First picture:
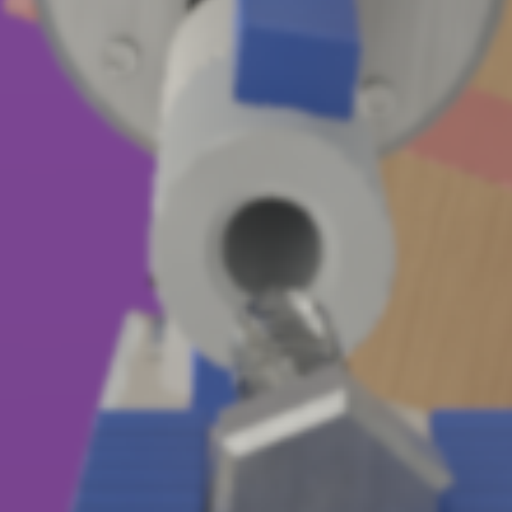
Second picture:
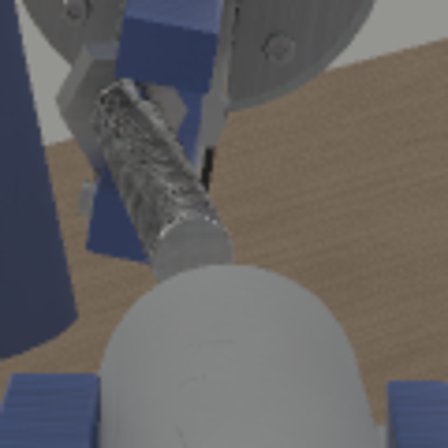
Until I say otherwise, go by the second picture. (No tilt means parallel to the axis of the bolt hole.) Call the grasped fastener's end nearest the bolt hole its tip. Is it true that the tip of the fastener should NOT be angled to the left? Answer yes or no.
no
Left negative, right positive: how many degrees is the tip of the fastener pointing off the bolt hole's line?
8°
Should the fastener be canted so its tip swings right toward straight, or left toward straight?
Left
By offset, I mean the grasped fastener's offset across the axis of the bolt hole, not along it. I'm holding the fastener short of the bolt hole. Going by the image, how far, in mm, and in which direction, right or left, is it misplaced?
1 mm, left
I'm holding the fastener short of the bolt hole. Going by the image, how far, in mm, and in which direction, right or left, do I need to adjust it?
1 mm, right
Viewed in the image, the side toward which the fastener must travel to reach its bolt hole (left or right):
Right
